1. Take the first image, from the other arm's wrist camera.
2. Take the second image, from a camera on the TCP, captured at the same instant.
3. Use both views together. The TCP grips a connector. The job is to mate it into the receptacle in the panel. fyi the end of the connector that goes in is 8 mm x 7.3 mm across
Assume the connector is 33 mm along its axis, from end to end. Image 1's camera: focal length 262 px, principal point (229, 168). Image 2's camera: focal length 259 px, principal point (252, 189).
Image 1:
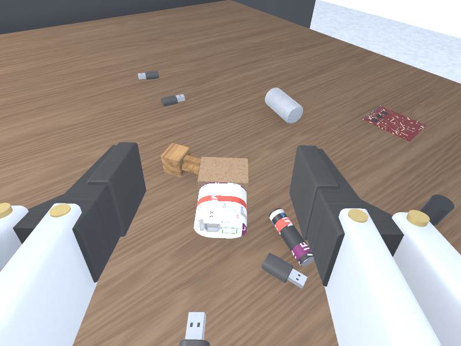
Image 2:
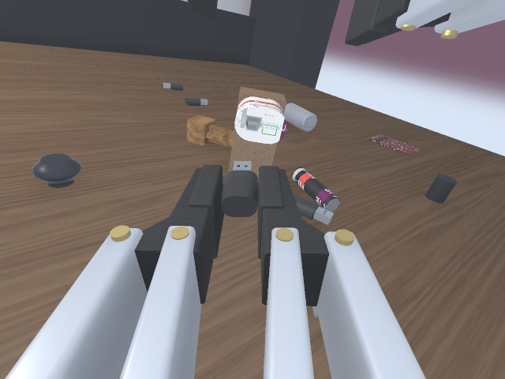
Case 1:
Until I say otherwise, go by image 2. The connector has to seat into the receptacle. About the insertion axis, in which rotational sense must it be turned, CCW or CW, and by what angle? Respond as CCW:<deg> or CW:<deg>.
CW:9
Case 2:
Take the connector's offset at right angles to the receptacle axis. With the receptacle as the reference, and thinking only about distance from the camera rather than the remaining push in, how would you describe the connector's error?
Further from the camera than the target
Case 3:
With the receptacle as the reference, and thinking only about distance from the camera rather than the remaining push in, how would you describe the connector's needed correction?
Closer to the camera
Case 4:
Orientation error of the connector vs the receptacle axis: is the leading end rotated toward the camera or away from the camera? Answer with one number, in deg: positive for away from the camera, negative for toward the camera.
0
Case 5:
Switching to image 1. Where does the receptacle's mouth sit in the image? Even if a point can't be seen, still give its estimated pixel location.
(211, 227)
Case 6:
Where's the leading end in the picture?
(198, 314)
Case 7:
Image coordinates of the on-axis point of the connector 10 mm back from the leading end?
(195, 337)
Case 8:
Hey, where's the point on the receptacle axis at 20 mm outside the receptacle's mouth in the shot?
(208, 258)
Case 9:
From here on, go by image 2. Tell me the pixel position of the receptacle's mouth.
(253, 123)
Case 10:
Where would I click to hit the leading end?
(242, 167)
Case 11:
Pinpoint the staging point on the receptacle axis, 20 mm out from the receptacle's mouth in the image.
(252, 134)
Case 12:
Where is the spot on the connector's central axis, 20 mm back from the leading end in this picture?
(240, 189)
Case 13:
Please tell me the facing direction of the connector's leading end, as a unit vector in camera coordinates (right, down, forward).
[0.01, -0.53, 0.85]
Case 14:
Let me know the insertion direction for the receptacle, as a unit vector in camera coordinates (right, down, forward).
[0.01, -0.53, 0.85]
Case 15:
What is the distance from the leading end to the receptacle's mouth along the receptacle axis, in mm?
45.9
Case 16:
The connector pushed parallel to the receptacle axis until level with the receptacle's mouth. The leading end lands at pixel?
(245, 134)
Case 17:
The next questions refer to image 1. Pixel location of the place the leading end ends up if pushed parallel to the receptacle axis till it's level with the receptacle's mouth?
(207, 234)
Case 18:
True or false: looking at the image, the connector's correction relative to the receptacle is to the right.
True
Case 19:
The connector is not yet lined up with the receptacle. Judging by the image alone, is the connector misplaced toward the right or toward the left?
Toward the left
